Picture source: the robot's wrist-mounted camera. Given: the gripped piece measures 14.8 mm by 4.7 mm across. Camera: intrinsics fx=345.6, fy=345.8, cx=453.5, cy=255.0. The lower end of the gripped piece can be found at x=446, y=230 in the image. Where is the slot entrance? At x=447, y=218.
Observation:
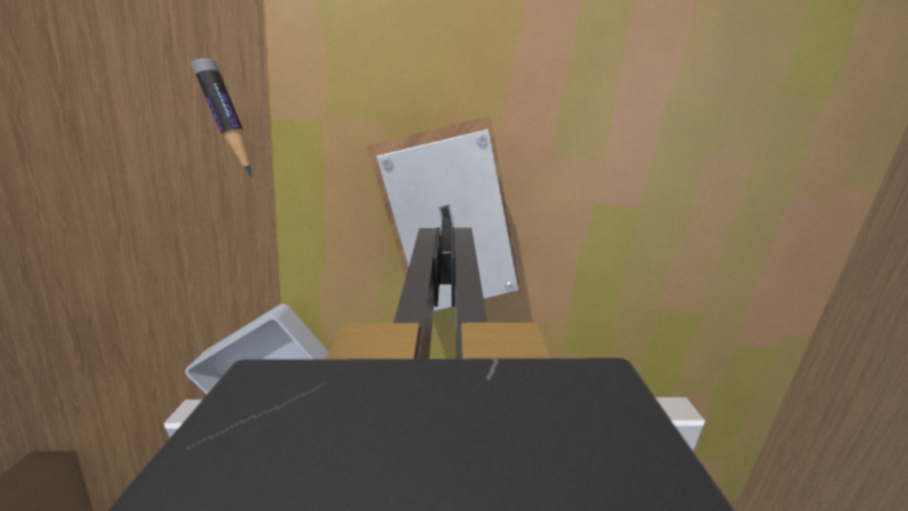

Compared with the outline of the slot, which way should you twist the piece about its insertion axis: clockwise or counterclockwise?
Twist it counterclockwise.
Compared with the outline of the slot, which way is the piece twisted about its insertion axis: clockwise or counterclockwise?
It's twisted clockwise.
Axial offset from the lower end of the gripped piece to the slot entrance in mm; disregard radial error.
Hard to tell from nearly end-on: roughly 43 to 67 mm. A look from the side would settle it.
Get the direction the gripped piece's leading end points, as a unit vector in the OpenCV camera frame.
[-0.01, -0.39, 0.92]
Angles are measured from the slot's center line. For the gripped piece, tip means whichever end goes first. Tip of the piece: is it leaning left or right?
Right.
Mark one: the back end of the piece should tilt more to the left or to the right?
right
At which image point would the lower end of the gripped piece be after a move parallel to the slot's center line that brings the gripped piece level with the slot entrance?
x=442, y=213
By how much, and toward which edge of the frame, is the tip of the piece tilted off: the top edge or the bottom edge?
6° toward the top edge
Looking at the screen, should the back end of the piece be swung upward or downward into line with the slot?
upward
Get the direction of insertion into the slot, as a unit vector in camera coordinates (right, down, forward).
[-0.08, -0.30, 0.95]
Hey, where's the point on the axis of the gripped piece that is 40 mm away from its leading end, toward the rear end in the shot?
x=445, y=261
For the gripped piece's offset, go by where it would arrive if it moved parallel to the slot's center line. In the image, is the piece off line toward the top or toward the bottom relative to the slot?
Toward the top
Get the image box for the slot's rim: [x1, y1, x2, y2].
[440, 206, 453, 230]
